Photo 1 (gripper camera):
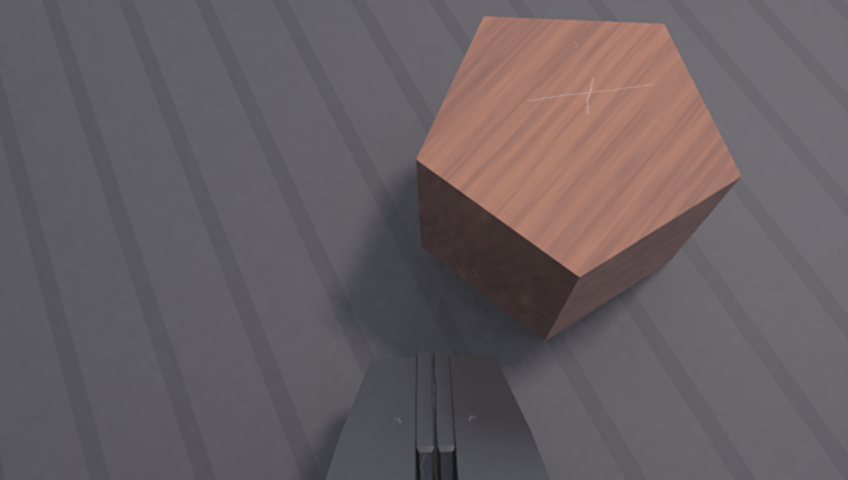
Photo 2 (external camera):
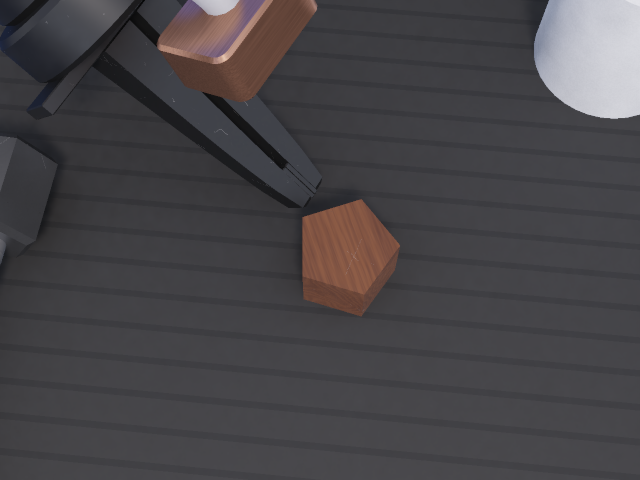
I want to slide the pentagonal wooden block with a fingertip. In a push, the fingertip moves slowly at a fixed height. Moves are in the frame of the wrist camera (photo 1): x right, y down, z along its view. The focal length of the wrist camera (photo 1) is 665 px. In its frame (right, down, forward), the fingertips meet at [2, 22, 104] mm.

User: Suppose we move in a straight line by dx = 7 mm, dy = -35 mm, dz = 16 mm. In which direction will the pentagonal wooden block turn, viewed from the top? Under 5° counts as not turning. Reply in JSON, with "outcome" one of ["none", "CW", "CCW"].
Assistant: {"outcome": "CW"}

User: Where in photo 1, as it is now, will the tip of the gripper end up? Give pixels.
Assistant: [472, 168]

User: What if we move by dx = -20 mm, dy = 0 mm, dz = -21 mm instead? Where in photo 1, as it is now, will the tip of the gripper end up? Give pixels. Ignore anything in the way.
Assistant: [275, 420]
